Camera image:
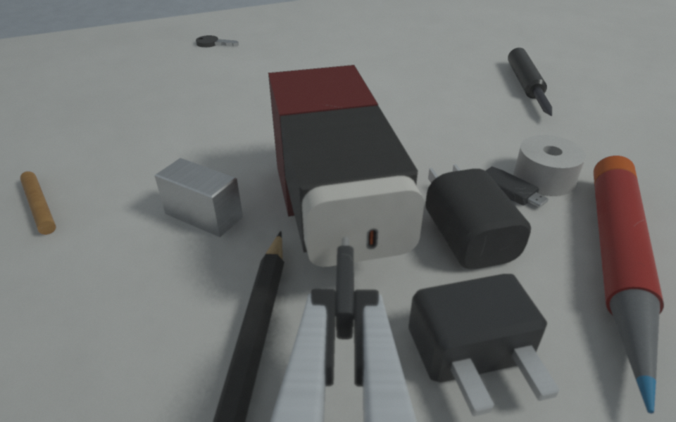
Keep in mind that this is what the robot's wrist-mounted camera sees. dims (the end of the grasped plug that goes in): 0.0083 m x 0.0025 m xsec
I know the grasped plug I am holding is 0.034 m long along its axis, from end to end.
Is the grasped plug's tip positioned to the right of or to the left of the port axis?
Left
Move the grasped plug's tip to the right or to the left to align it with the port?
Right
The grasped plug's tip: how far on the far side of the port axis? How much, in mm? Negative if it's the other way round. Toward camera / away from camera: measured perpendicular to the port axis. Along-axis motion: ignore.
-5
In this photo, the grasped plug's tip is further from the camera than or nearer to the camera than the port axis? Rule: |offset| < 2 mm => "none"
Nearer
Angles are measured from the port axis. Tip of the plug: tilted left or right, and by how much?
Right by 13°
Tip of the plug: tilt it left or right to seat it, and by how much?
Left by 13°
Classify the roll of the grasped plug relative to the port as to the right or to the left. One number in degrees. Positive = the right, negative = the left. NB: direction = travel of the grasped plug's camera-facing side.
0
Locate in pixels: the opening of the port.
(372, 238)
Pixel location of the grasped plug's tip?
(345, 245)
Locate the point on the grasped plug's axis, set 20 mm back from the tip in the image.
(344, 289)
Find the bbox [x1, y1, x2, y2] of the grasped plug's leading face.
[341, 236, 349, 253]
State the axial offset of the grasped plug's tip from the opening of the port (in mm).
3 mm
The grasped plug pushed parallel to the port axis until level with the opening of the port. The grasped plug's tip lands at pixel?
(343, 239)
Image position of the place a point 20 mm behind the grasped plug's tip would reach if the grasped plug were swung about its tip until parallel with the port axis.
(359, 287)
